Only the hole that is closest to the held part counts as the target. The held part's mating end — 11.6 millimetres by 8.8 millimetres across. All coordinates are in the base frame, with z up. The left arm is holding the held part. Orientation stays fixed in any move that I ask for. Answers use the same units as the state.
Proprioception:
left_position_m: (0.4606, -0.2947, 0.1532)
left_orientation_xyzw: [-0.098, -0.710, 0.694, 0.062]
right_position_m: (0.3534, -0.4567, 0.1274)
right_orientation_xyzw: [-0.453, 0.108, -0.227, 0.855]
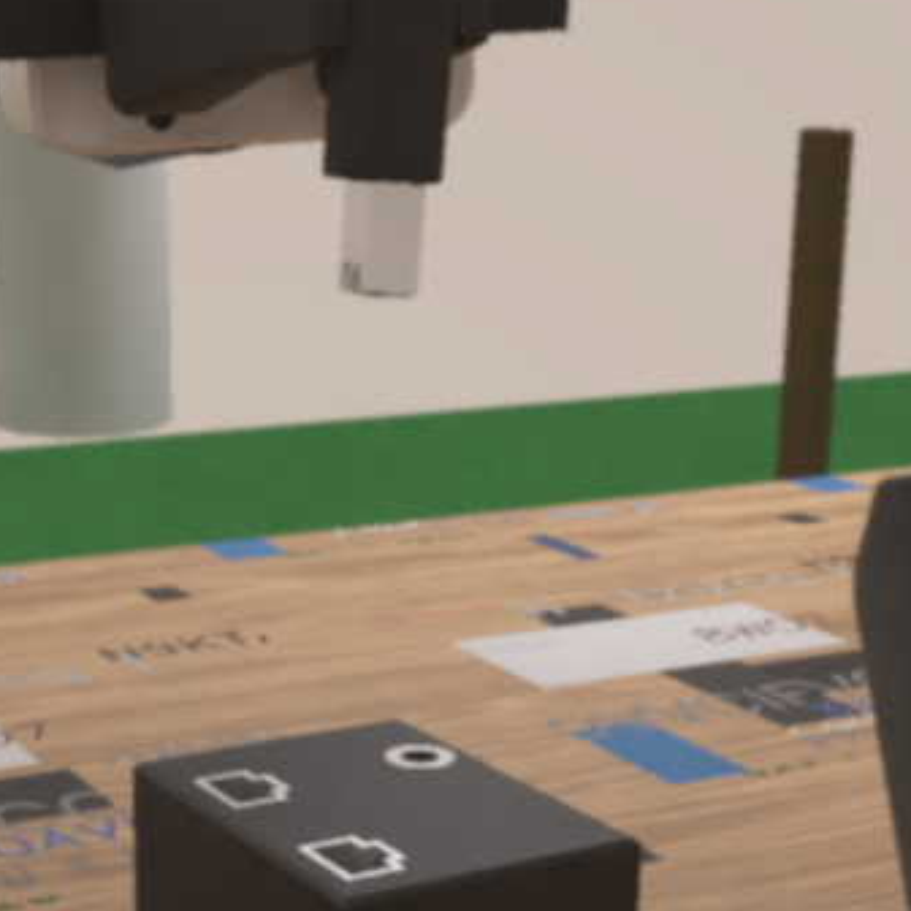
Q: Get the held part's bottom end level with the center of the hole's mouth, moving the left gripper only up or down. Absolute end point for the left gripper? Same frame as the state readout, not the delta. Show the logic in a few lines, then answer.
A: Now at (0.4606, -0.2947, 0.1532)
Move by (0.0000, 0.0000, -0.0807)
x: 0.4606 + 0.0000 = 0.4606
y: -0.2947 + 0.0000 = -0.2947
z: 0.1532 - 0.0807 = 0.0725
So: (0.4606, -0.2947, 0.0725)
